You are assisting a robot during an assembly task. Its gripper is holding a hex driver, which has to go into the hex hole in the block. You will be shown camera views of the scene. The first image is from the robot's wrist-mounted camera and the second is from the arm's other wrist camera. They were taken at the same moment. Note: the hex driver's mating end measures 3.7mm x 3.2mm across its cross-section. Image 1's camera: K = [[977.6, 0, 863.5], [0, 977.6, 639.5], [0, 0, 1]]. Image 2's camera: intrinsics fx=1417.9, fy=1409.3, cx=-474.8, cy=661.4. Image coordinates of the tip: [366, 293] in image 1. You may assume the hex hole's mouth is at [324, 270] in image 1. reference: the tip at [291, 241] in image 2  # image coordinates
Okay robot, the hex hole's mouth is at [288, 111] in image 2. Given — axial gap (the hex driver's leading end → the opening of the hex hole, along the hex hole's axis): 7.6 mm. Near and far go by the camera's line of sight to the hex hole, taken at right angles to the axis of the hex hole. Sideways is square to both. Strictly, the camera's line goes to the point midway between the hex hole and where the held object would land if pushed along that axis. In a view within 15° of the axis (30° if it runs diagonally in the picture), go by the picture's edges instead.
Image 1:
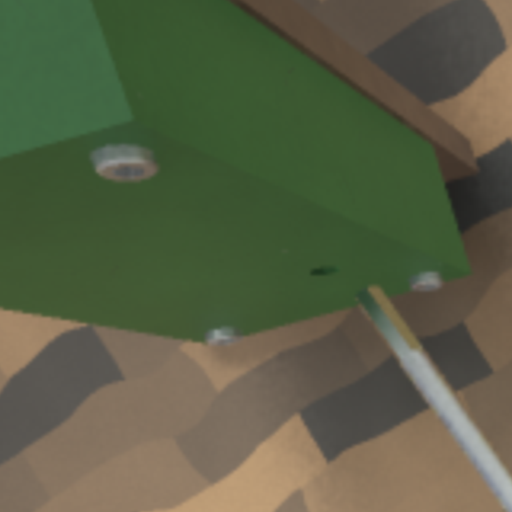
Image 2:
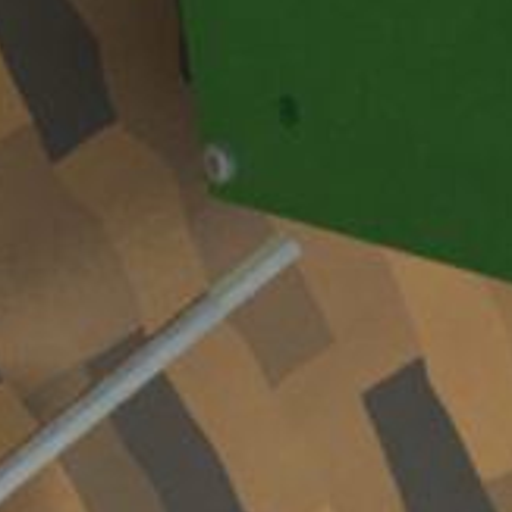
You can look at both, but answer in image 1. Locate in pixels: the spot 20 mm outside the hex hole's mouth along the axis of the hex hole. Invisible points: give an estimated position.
[371, 411]

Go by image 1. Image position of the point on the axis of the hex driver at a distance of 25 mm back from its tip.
[481, 453]

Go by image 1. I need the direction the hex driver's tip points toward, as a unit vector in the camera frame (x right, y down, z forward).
[-0.57, -0.82, -0.08]

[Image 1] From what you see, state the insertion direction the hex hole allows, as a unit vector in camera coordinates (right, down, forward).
[-0.24, -0.95, -0.18]

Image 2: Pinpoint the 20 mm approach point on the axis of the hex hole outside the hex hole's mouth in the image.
[114, 179]

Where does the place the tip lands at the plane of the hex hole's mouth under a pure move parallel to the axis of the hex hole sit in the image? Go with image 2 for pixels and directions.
[361, 215]

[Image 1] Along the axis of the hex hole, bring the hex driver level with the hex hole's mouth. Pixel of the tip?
[346, 233]

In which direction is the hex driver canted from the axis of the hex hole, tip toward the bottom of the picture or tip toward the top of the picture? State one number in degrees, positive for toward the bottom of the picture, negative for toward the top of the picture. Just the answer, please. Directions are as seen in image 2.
-21

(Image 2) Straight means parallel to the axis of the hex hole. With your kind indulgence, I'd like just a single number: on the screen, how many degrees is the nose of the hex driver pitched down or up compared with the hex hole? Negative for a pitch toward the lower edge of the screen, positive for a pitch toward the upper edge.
+21°

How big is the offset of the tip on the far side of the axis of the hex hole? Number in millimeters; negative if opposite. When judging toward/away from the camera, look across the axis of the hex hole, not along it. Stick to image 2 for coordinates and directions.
-8.2

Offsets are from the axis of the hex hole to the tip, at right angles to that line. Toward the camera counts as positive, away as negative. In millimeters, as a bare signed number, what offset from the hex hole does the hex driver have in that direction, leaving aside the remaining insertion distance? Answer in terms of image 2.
8.2

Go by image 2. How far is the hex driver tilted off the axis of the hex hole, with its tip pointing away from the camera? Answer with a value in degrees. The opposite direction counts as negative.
-3

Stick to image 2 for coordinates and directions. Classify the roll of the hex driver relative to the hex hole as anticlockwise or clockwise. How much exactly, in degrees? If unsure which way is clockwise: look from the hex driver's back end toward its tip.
Can't tell exactly from this view: somewhere between 21° clockwise and 14° anticlockwise. I'd look again from closer, or from another side.

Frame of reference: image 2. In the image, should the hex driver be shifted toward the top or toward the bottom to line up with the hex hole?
Toward the top

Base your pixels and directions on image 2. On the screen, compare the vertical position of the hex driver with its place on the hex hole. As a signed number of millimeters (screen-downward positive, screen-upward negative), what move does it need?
-13.4 mm
